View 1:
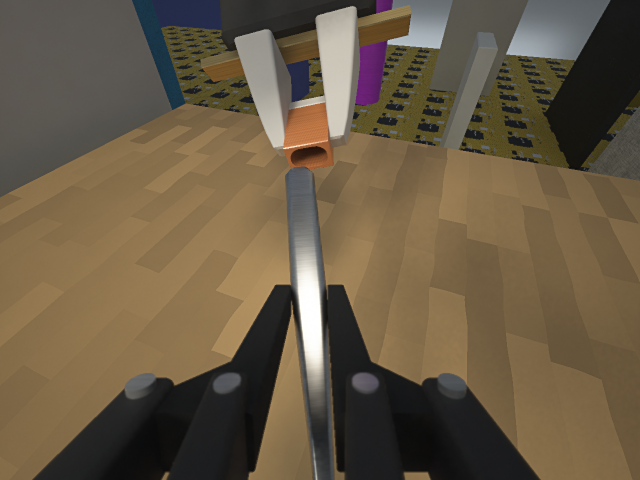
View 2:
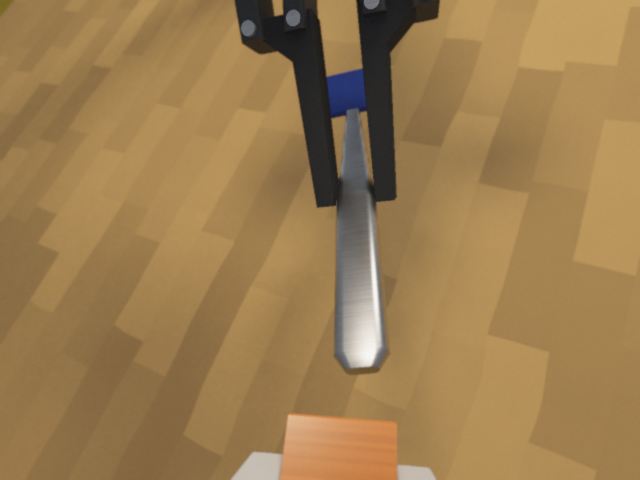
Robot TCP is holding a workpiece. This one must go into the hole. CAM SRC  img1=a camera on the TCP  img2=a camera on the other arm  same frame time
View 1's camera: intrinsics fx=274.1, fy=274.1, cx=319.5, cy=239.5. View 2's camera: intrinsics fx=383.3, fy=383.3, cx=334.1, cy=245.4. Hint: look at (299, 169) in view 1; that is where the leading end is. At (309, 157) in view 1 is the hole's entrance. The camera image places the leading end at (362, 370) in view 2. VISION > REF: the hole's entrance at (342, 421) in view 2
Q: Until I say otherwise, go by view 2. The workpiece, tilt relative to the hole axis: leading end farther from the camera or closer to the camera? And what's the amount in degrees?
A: 11.2° closer
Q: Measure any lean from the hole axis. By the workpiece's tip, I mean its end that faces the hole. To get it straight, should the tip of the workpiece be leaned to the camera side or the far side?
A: Lean it 11.2° to the far side.
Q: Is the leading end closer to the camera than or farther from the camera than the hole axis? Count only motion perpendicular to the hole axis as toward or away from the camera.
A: Closer
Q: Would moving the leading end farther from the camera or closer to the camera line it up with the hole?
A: Farther
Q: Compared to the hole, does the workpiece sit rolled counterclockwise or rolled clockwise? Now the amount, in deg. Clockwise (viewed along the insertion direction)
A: 12.3° clockwise
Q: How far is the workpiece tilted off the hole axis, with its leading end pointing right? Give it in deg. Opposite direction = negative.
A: 4.1
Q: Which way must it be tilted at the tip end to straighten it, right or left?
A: left
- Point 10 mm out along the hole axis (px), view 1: (308, 170)
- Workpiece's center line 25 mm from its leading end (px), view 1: (302, 214)
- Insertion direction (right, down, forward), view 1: [0.01, -0.81, 0.59]
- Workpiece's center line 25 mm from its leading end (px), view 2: (359, 284)
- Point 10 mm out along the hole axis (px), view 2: (345, 376)
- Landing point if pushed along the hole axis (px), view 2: (360, 422)
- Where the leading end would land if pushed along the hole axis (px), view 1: (300, 155)
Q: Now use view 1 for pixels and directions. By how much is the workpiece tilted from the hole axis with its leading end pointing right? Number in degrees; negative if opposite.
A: -7.4
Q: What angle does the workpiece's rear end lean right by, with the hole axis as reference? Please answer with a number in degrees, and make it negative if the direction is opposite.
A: 7.4
